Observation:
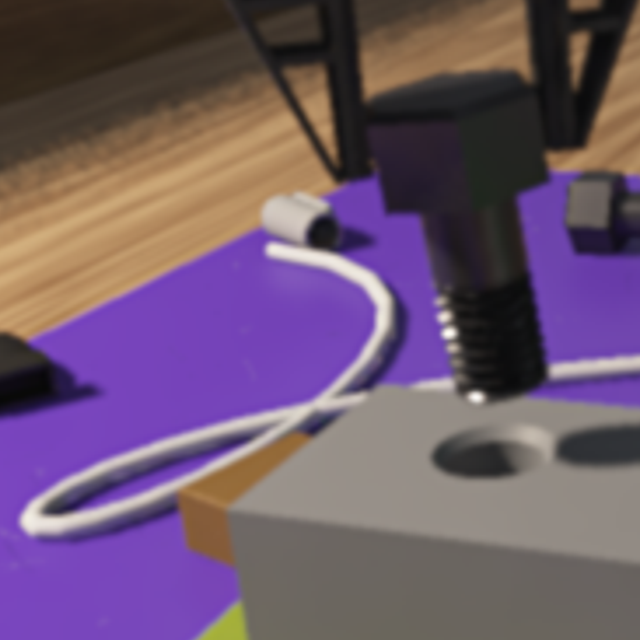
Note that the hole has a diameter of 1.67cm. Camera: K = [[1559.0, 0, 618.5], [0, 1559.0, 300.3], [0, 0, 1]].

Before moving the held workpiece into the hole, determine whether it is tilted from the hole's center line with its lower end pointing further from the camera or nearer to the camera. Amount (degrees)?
1° further
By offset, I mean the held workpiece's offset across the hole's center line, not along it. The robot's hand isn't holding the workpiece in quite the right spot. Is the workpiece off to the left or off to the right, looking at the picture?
It's off to the right.
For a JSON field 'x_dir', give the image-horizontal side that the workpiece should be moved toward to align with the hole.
left
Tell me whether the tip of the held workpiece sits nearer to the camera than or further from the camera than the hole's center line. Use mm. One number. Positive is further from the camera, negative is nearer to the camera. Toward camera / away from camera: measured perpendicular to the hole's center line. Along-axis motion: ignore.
-2
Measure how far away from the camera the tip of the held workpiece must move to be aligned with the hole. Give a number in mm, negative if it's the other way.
2
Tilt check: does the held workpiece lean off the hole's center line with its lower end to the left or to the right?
Right
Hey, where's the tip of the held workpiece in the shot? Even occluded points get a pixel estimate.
(503, 383)
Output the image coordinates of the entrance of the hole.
(494, 451)
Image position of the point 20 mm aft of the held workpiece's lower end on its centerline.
(480, 266)
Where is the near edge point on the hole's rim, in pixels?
(496, 473)
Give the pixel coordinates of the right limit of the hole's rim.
(545, 445)
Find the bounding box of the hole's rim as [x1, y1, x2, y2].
[443, 429, 545, 473]
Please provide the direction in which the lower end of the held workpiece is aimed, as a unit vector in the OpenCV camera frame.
[0.15, 0.92, 0.36]
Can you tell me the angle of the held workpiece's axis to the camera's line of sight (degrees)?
67
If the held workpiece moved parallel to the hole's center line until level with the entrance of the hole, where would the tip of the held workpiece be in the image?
(509, 454)
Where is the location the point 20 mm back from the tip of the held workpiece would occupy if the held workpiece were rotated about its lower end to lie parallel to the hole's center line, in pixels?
(492, 264)
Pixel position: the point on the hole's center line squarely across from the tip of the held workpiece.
(487, 380)
